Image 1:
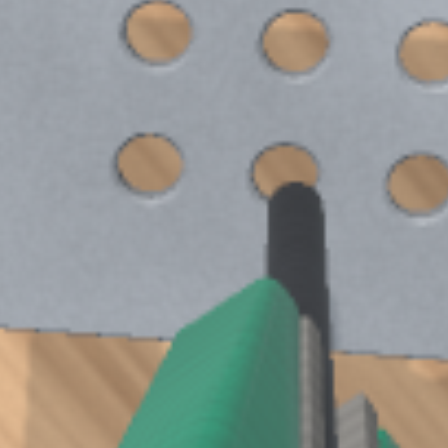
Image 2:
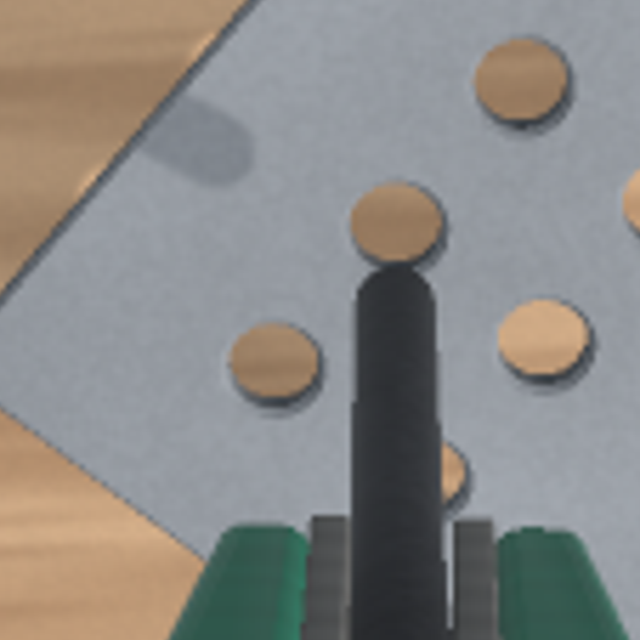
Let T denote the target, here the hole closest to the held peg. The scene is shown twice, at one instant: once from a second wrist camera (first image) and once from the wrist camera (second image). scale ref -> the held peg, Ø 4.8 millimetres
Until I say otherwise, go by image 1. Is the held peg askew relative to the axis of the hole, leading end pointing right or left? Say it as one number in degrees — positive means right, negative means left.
0
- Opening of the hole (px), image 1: (285, 179)
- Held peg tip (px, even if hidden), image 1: (295, 206)
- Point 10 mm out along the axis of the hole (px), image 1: (285, 215)
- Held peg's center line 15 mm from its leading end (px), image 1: (296, 264)
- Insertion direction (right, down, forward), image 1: [0.00, -0.24, 0.97]
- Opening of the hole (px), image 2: (395, 230)
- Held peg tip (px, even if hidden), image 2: (395, 300)
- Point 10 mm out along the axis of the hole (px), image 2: (394, 284)
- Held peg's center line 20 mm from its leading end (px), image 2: (396, 432)
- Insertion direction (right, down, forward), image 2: [0.00, -0.32, 0.95]
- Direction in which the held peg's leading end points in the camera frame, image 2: [-0.01, -0.33, 0.94]
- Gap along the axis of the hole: 9.7 mm
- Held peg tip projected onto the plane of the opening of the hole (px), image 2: (396, 246)
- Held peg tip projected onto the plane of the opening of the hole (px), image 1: (295, 171)
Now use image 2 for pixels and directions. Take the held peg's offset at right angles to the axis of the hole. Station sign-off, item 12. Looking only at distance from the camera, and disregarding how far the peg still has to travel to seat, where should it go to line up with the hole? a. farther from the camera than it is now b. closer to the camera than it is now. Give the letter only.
b
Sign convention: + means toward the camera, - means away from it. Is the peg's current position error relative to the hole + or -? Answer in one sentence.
The error is -.
